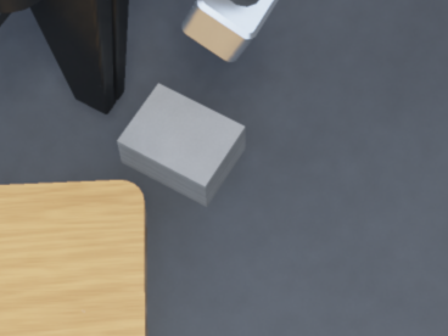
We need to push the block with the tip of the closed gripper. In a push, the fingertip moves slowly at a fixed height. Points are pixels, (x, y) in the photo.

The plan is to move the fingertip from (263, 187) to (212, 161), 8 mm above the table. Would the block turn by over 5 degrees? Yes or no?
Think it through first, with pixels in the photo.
In the photo, it goes mostly left.
The center of mass is at (182, 144).
The push's line passes through the center of mass.
Pushing left, through the center of mass, slides it with almost no turn.
Answer: No
